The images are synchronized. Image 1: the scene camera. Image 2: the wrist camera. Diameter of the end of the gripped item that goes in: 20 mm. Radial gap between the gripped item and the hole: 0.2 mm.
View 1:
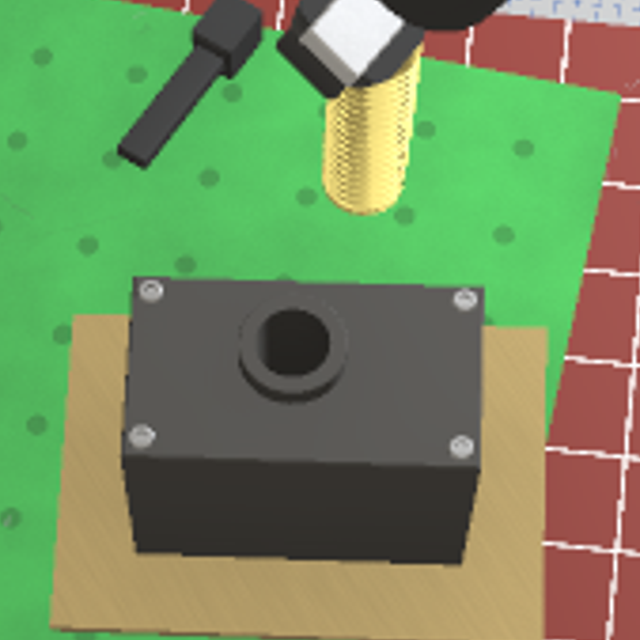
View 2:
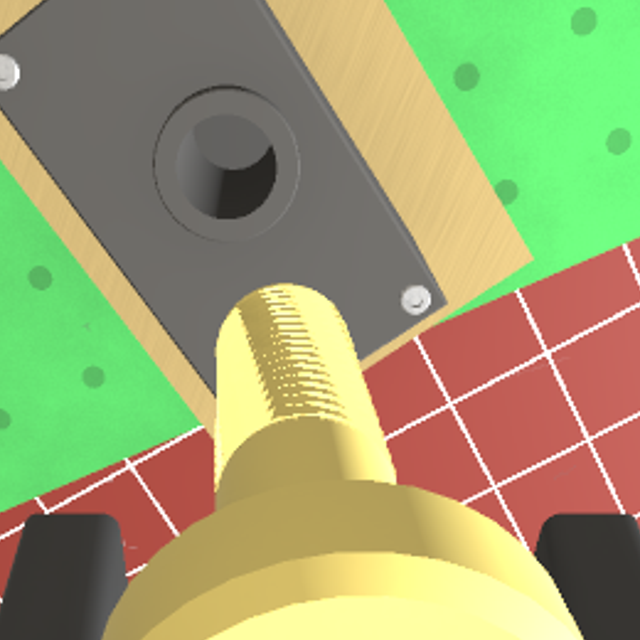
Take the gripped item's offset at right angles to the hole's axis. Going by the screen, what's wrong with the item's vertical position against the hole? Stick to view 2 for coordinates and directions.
It's low
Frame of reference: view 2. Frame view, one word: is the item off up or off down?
down
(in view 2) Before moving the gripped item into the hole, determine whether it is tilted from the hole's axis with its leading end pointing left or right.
Left
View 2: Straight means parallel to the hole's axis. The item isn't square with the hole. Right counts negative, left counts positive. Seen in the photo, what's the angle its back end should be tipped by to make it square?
2°
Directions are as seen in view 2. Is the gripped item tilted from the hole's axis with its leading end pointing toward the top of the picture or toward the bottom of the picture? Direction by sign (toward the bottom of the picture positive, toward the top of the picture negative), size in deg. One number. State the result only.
0
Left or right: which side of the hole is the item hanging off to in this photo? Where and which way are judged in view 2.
right
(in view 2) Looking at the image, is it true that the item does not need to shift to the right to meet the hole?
Yes
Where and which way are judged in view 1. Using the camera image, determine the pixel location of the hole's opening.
(292, 342)
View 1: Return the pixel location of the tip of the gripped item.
(362, 181)
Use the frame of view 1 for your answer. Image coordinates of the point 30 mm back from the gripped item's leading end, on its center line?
(369, 108)
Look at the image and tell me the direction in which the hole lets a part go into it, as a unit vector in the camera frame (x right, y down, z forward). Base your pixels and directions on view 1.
[0.04, 0.29, 0.96]
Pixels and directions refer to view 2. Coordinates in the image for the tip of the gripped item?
(283, 347)
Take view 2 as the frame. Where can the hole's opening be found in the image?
(226, 168)
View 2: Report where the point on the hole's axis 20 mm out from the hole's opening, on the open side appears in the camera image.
(223, 185)
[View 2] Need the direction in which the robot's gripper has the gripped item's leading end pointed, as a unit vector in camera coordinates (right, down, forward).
[-0.03, -0.48, 0.88]
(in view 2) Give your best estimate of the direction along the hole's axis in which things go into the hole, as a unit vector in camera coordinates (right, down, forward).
[0.00, -0.47, 0.88]
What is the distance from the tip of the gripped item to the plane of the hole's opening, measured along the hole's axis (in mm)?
82.2 mm
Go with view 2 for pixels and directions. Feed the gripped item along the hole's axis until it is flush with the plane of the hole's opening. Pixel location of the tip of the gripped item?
(277, 231)
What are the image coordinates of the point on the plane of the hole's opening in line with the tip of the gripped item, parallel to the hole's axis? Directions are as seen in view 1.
(353, 340)
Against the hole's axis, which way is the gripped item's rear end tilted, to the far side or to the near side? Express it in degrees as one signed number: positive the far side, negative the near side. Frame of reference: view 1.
1
